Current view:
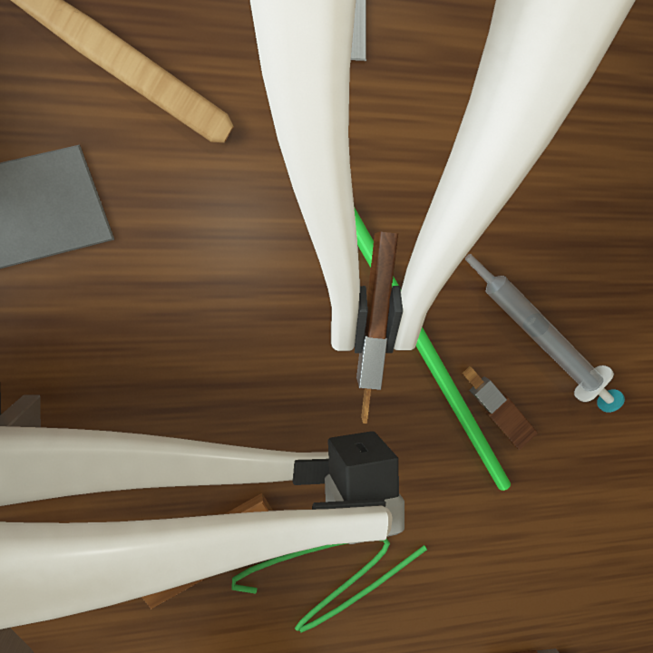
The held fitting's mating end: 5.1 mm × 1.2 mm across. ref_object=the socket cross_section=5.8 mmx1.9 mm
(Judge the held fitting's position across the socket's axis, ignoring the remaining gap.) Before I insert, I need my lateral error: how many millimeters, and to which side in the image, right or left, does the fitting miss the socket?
0.9 mm, right
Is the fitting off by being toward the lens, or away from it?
Toward the lens, 3.8 mm.
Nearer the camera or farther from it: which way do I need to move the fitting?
Farther from it.
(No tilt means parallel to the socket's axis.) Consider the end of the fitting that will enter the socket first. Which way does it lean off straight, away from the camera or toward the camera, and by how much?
Toward the camera, 3°
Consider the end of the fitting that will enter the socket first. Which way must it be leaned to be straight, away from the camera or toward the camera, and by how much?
Away from the camera, 3°
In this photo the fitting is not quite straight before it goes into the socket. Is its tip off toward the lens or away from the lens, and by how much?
Toward the lens, 3°
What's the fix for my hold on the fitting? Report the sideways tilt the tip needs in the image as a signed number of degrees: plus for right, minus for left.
8°
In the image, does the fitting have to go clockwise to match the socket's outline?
No.
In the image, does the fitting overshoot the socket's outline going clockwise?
Yes.
